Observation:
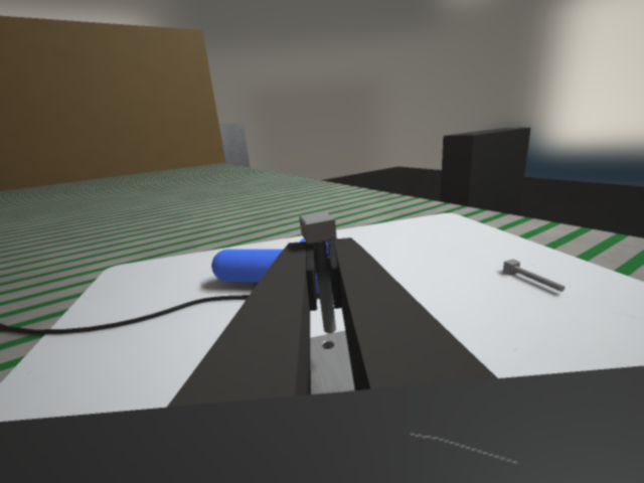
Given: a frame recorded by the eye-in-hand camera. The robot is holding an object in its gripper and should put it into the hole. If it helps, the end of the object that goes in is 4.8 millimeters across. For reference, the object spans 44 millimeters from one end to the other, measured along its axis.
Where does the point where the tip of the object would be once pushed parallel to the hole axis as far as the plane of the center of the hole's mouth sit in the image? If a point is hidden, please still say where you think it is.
(332, 363)
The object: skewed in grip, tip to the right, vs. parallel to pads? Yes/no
yes
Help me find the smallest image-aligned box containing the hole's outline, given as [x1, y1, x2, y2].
[321, 340, 334, 348]
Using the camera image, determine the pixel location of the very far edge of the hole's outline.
(327, 341)
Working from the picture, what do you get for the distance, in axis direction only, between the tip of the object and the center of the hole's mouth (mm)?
15
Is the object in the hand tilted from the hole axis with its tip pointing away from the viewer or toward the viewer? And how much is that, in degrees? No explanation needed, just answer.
0°
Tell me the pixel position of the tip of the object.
(330, 330)
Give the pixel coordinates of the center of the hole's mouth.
(327, 344)
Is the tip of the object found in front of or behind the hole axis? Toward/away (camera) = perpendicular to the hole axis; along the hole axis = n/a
in front
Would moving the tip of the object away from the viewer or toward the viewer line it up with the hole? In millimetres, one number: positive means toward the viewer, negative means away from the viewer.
-11
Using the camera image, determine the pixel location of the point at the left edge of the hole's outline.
(321, 345)
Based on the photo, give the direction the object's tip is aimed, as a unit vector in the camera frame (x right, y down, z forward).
[0.11, 0.93, 0.34]
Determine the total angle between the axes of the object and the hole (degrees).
2
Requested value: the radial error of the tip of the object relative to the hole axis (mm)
11
